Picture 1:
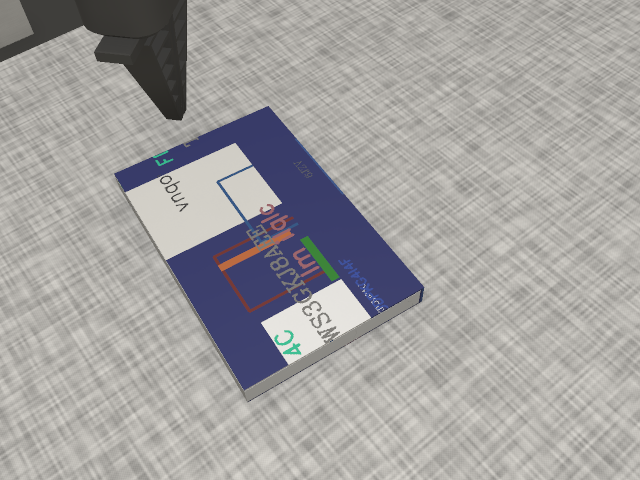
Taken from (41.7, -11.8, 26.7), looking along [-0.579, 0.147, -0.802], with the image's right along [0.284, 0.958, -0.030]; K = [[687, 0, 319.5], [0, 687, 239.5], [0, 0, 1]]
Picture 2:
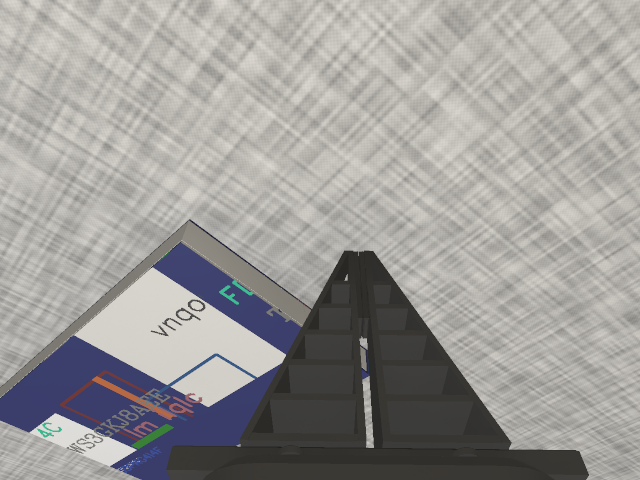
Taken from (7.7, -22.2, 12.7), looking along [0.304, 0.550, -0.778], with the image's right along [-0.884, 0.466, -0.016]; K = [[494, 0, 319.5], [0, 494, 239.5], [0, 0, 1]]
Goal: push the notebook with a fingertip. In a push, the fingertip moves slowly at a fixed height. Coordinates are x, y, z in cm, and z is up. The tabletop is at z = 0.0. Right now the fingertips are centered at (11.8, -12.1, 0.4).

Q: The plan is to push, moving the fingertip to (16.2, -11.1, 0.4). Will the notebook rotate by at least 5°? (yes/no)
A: no

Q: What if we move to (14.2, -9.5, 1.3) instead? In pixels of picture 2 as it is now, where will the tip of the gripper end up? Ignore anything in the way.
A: (331, 348)

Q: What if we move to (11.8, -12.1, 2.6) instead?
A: (361, 309)
